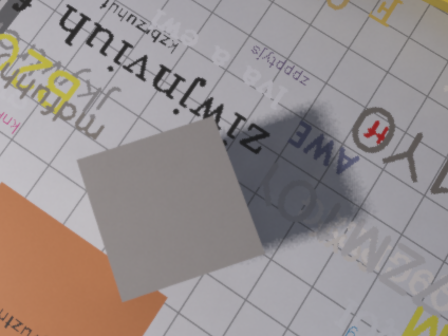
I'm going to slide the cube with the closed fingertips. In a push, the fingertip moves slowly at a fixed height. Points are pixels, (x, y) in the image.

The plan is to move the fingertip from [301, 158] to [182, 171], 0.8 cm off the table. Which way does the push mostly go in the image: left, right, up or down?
left

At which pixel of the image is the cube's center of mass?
[161, 212]

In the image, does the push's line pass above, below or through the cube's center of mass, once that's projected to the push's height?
Above it

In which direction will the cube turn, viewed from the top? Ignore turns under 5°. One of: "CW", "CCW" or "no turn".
CCW
